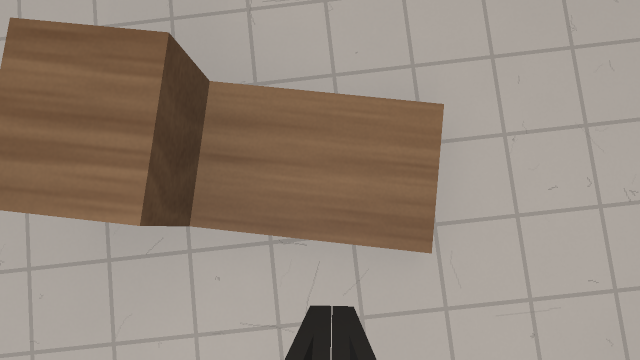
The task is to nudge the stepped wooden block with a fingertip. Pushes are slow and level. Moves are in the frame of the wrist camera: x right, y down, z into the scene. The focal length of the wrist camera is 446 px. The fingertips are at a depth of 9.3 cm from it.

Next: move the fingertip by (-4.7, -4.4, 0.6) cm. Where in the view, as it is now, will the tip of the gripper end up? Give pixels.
(118, 109)

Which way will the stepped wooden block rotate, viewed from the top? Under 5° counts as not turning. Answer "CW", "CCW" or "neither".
CW

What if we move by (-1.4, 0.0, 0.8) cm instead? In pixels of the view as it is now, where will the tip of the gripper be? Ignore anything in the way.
(268, 305)
